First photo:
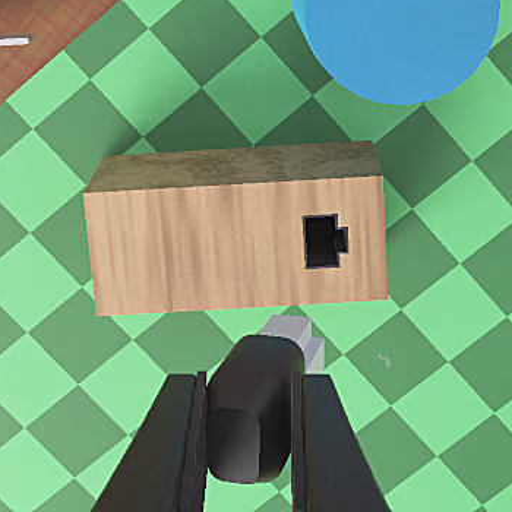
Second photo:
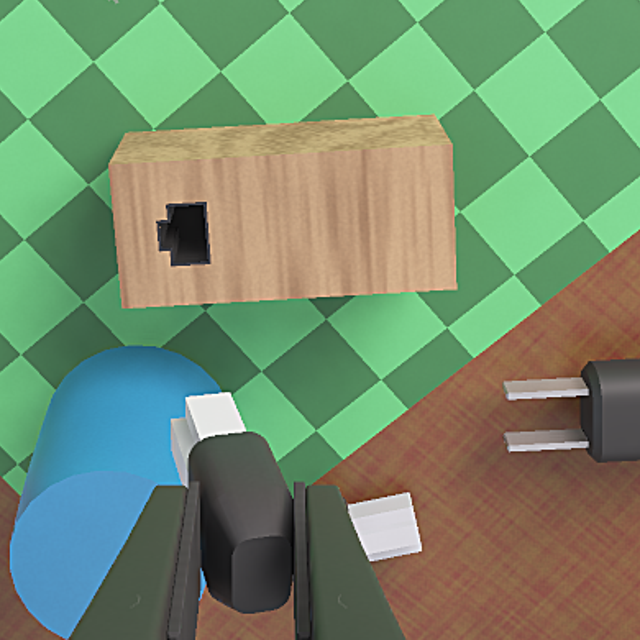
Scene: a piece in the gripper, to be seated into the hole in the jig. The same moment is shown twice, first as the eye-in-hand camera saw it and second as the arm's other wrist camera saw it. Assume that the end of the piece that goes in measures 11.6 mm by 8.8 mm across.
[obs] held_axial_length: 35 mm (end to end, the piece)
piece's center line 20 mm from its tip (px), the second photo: [236, 505]
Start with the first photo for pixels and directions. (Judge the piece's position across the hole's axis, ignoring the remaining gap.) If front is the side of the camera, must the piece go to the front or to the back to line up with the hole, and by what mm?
To the back, 8.7 mm.
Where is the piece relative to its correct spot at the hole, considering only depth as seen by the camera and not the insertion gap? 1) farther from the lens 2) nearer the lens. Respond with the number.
2
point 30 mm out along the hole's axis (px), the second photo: [176, 285]
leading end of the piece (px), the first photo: [292, 348]
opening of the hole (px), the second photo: [188, 234]
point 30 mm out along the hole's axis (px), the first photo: [326, 296]
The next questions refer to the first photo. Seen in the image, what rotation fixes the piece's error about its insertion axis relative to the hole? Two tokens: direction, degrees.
anticlockwise 4
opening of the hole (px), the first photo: [321, 241]
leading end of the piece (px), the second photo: [207, 428]
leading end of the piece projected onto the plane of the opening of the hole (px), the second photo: [226, 273]
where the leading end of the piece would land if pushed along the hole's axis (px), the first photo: [288, 207]
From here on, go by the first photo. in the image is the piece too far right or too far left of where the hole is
too far left
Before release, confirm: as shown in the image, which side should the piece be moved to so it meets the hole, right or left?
Right
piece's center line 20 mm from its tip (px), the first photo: [261, 399]
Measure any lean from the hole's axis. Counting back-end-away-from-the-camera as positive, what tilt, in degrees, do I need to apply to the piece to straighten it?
5 degrees
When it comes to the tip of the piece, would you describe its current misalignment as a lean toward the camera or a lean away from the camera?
Away
